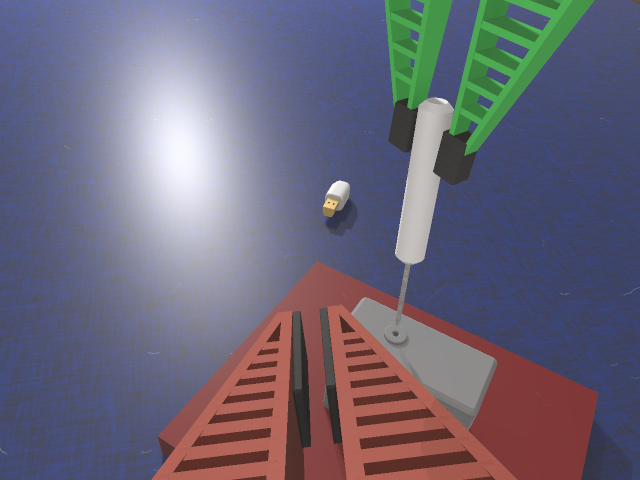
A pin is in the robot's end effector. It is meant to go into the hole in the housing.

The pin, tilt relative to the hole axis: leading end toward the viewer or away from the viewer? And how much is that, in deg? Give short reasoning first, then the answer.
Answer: Leading end at [396, 325]
50 mm back along its center line: [417, 213]
If it were straight, that would be at [424, 226]
The difference has a component of 12.4 px away from the viewer
At about 1.86 px/mm, that's 12.4 / 1.86 = 6.7 mm
Its back end leans asin(6.7 / 50) = 8° that way, so its leading end points toward the viewer
Answer: 8° toward
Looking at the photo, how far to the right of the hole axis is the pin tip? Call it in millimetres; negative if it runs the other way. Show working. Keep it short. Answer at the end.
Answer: Leading end at [396, 325], hole at [396, 333]
Gap along the axis ≈ 5.1 mm
Pushed straight in, it lands at [394, 334]
Its miss has a component of 1.2 px to the left
Scale that way ≈ 2.59 px/mm
Offset = 1.2 / 2.59 = 0.5 mm
Answer: -0.5
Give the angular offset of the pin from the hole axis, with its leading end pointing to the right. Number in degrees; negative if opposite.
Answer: 4
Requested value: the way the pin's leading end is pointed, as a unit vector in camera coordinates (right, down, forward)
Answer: [-0.06, 0.83, 0.55]
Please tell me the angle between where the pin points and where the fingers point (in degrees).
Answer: 9
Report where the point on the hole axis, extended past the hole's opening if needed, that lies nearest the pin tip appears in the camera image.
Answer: [398, 325]
